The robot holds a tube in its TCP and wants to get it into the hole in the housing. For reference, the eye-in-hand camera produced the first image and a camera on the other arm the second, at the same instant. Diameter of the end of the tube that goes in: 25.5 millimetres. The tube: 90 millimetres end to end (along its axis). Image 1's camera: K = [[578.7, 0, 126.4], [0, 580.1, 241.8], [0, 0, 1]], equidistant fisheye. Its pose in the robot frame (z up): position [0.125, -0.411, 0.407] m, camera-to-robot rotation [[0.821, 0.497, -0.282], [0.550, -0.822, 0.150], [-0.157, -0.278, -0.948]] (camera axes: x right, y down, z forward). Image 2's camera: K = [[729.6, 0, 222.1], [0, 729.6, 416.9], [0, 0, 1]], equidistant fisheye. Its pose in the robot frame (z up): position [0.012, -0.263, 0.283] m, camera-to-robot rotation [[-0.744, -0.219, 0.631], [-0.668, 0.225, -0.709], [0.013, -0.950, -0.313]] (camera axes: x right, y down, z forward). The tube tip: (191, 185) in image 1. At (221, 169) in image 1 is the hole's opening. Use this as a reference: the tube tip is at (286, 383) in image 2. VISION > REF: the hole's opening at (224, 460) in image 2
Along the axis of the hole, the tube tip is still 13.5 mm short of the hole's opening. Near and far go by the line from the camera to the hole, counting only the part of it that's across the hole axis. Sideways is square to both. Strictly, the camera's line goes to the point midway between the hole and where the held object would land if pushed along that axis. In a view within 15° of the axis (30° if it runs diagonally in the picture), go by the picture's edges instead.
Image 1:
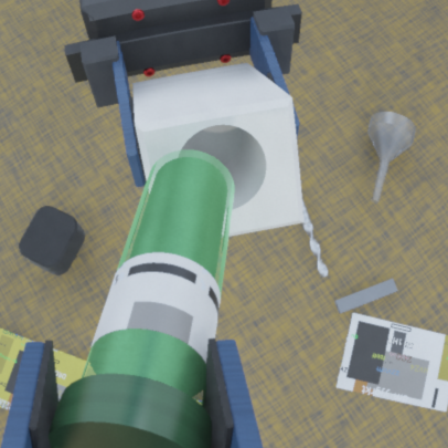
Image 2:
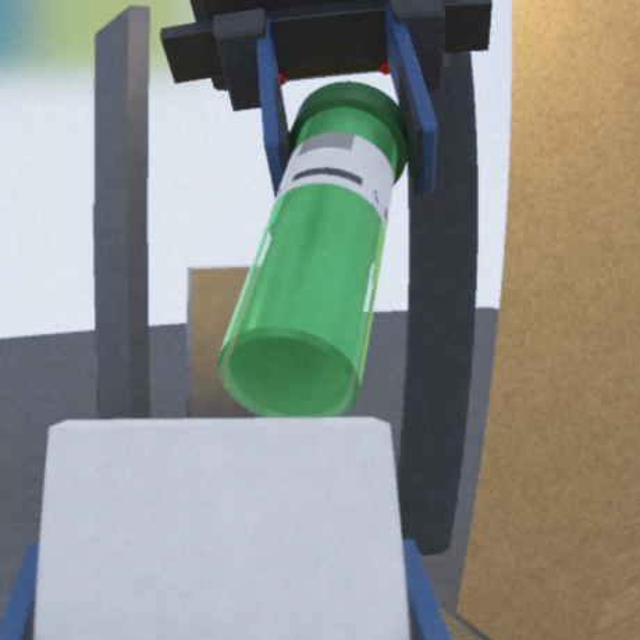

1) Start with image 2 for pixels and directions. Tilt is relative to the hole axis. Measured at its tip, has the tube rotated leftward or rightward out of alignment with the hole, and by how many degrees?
Leftward, 15°
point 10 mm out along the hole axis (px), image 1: (226, 180)
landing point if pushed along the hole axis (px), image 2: (290, 455)
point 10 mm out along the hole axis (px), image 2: (224, 406)

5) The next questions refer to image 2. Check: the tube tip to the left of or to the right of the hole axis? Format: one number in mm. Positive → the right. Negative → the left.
11.0

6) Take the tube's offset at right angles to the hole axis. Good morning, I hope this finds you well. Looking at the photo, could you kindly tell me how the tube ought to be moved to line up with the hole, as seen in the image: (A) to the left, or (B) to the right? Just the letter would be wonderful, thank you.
A
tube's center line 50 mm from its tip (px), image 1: (162, 311)
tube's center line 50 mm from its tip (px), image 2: (330, 217)

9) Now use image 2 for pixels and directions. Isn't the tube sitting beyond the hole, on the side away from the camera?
No

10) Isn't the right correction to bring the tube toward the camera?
No

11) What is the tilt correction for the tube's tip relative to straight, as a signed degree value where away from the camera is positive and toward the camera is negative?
+13°

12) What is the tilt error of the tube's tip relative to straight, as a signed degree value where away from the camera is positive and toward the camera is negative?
-13°
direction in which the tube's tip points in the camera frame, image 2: [-0.25, 0.77, -0.59]
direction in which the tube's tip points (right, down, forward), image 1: [0.22, -0.65, 0.73]
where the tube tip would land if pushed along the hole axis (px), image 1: (186, 170)

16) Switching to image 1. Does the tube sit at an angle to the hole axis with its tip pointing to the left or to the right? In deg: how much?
right, 17°

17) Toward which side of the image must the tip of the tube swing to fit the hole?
Left
